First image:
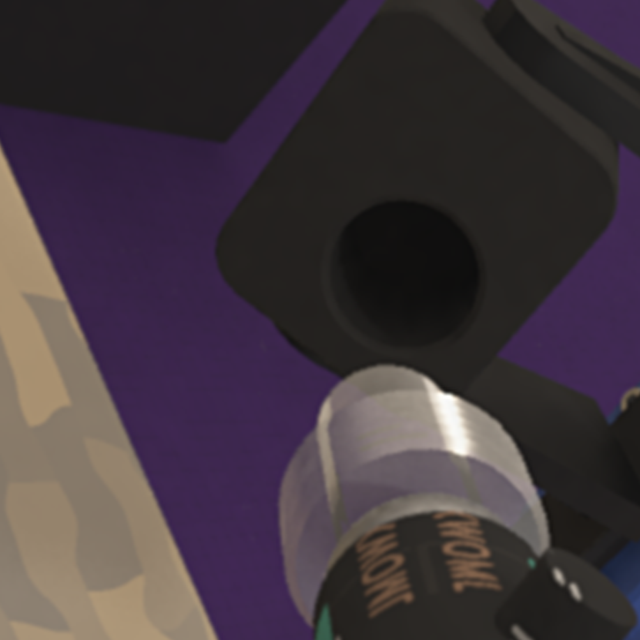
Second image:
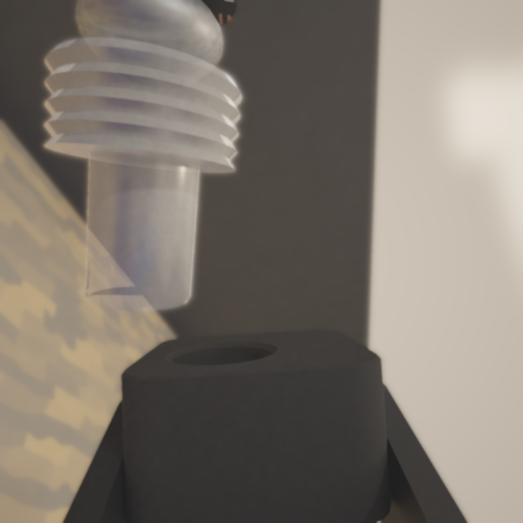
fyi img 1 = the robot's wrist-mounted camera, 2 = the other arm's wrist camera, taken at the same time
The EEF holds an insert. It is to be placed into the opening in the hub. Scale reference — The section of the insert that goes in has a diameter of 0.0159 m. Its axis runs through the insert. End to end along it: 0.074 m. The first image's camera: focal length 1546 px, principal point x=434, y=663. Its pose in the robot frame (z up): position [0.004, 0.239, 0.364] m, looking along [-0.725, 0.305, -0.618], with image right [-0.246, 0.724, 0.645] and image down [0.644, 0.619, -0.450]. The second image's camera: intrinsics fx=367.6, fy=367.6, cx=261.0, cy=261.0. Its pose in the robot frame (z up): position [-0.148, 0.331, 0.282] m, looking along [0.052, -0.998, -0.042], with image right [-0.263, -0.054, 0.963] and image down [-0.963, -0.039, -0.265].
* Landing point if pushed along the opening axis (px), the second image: x=142, y=366

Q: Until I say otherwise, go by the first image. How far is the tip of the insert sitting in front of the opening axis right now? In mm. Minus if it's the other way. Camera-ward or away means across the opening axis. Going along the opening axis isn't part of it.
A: -14.0

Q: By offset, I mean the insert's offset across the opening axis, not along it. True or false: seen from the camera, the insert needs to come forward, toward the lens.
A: True
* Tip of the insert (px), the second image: x=140, y=297
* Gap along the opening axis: 10.9 mm
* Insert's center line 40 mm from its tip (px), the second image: x=154, y=27
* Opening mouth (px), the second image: x=222, y=351
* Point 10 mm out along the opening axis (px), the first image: x=392, y=307

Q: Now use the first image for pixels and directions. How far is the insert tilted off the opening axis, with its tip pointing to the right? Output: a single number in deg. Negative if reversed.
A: -12.9

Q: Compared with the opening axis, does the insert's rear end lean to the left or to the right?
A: Right
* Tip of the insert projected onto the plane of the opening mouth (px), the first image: x=395, y=391
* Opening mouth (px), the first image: x=403, y=278
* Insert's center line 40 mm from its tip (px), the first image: x=428, y=595
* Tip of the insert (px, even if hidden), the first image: x=384, y=427

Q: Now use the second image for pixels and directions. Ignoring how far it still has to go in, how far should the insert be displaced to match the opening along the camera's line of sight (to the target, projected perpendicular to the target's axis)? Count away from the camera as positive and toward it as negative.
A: +5.8 mm

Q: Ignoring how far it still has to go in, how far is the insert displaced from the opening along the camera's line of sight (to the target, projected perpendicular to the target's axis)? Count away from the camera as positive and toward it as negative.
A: -5.8 mm

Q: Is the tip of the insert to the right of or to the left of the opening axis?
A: Left

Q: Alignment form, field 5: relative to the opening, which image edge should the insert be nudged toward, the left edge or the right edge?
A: Right edge
